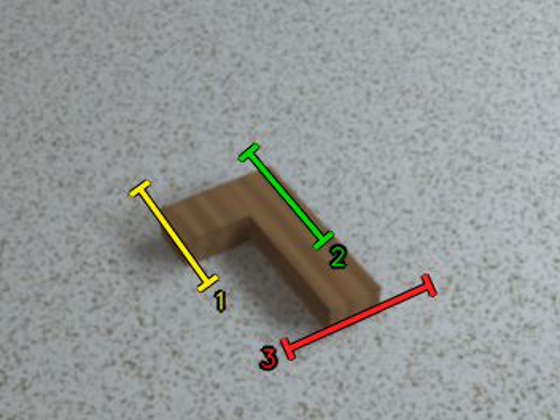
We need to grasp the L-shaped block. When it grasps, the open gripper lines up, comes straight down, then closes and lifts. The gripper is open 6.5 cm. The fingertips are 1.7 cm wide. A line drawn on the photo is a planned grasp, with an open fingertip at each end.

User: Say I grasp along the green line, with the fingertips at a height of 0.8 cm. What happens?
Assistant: A finger hits the L-shaped block on the way in.
